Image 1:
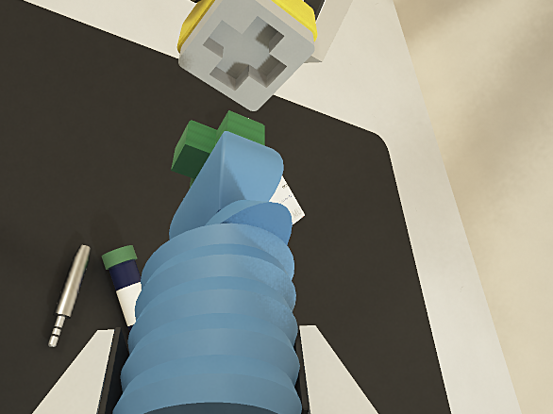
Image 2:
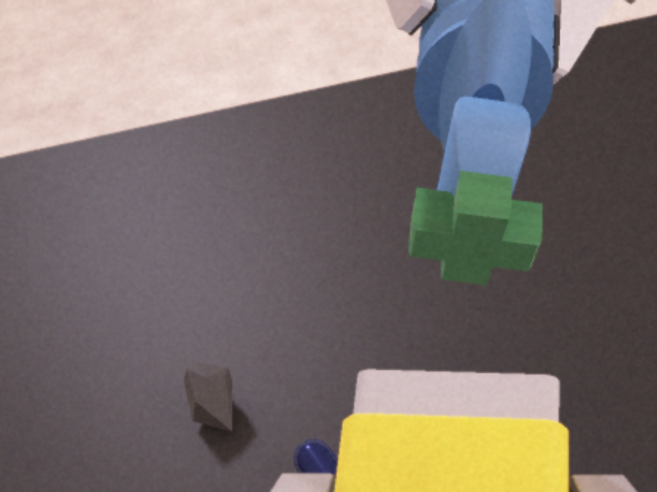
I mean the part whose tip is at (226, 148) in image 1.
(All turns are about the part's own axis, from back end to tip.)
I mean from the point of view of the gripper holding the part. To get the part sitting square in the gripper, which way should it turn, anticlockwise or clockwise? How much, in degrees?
26 degrees anticlockwise
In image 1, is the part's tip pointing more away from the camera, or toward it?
away
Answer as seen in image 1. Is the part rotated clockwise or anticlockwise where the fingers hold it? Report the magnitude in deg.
26 degrees clockwise
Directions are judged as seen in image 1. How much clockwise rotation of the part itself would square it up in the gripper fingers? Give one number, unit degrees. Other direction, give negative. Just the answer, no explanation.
-26
